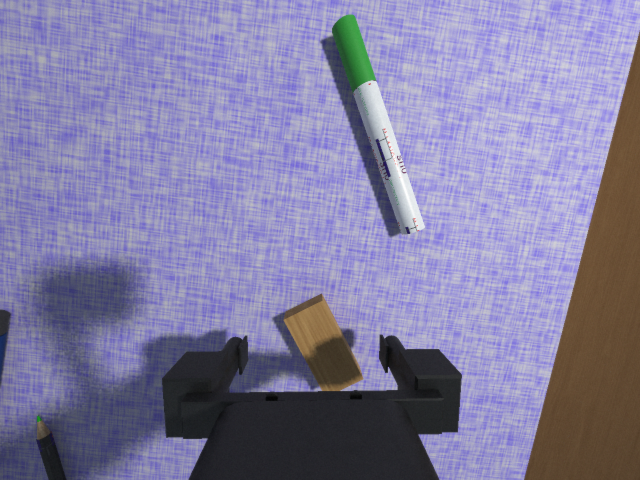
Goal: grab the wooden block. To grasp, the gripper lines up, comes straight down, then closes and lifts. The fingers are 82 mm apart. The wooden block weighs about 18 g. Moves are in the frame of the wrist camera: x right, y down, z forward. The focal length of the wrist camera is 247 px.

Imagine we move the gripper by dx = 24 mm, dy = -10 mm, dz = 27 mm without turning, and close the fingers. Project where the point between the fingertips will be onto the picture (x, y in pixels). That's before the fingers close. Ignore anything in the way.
(347, 317)

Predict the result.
A finger hits the wooden block on the way in.
